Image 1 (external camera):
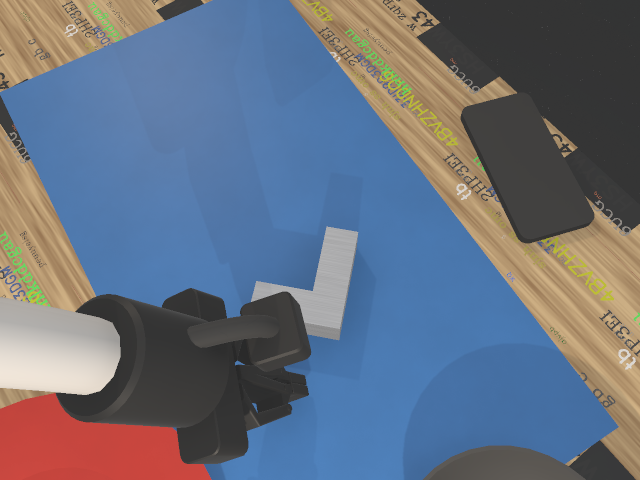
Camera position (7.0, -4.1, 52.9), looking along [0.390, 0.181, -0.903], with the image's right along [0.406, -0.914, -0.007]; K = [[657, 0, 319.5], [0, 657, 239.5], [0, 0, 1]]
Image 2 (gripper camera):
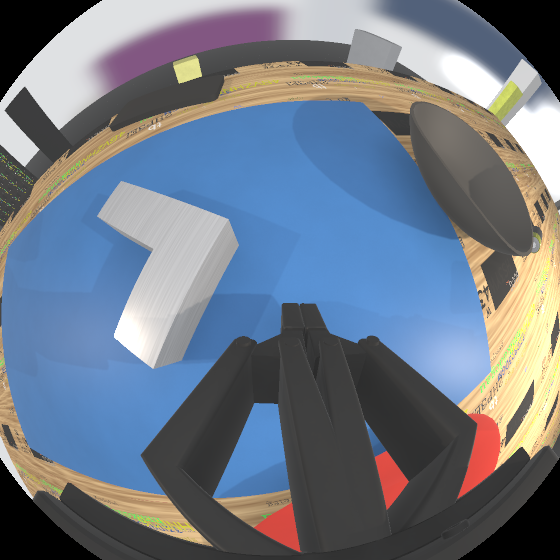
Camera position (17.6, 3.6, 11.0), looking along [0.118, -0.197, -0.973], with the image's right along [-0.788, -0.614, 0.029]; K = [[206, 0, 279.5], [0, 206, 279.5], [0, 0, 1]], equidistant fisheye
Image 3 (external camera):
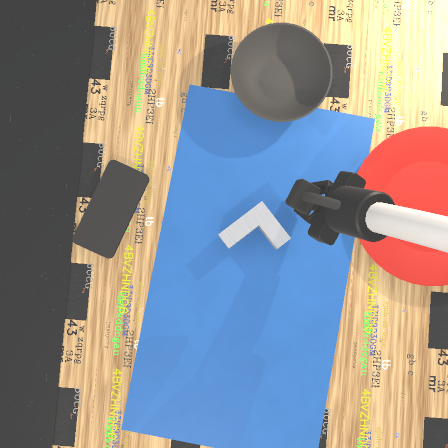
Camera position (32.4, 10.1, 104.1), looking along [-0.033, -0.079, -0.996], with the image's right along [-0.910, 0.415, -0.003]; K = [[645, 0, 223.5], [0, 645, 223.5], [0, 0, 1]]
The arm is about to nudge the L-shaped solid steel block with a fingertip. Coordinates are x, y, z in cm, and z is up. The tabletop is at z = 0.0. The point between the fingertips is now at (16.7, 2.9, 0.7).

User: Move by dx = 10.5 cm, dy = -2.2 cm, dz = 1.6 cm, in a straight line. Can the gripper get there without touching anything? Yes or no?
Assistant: No

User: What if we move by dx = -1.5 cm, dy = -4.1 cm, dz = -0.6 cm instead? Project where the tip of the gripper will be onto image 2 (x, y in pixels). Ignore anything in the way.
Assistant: (359, 283)

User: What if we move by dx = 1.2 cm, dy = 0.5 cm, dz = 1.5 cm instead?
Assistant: (272, 319)

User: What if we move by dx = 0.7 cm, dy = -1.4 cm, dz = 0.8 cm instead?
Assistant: (304, 293)

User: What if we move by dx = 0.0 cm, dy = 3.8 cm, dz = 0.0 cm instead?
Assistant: (251, 383)

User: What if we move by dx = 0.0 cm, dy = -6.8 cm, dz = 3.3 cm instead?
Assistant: (390, 202)

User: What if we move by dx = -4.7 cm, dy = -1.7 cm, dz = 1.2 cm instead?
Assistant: (394, 352)
